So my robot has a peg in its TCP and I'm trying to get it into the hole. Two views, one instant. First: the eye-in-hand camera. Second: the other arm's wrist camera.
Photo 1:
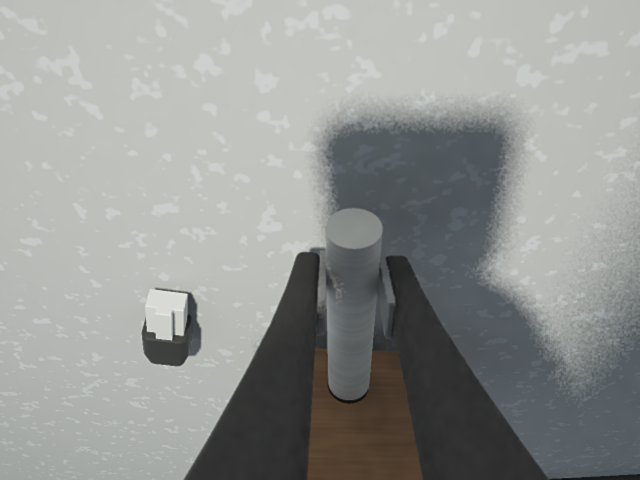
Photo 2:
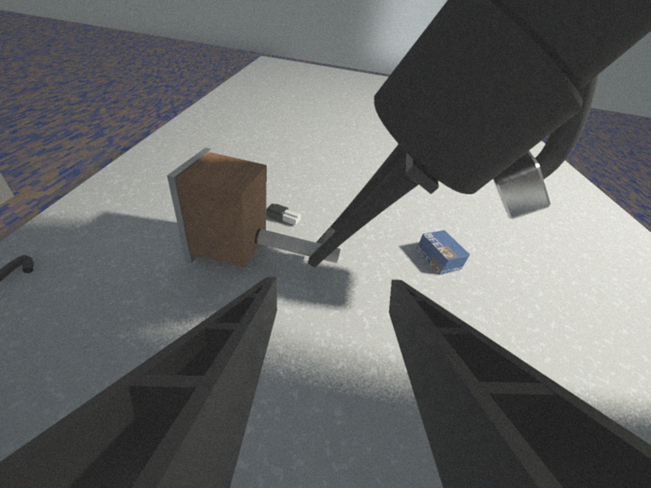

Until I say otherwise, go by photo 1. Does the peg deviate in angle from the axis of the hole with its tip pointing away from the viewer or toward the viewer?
Toward

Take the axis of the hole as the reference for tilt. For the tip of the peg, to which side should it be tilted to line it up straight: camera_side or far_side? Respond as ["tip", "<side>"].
["tip", "far_side"]

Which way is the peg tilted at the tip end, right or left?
Right

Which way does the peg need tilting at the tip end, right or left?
Left
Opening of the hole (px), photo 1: (348, 383)
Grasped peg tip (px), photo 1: (348, 381)
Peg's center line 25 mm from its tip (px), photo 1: (350, 336)
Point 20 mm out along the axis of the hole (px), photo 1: (352, 351)
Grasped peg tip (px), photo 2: (260, 236)
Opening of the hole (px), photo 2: (257, 235)
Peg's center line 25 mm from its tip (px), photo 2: (288, 243)
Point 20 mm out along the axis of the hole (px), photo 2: (280, 241)
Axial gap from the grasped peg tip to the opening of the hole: 2.2 mm
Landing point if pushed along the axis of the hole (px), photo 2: (257, 235)
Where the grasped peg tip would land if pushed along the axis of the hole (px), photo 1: (348, 384)
